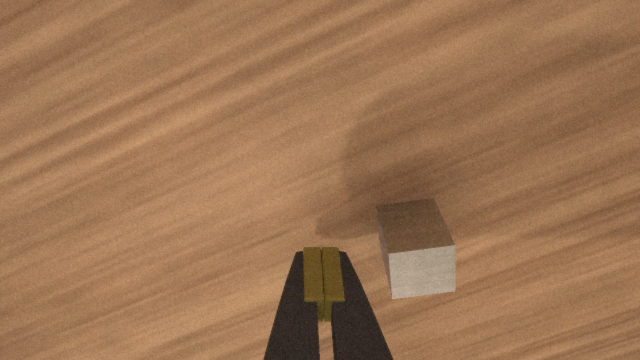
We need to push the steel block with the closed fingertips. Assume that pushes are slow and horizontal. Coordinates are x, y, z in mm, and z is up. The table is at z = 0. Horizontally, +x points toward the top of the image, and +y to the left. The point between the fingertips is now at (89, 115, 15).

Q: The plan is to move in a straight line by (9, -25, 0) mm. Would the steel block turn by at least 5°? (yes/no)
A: yes

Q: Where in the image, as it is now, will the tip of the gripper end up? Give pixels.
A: (390, 236)

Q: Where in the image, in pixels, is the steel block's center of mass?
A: (413, 246)

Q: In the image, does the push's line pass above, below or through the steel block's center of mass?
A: Above it

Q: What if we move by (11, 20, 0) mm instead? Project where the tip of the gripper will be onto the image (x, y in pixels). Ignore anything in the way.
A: (263, 233)
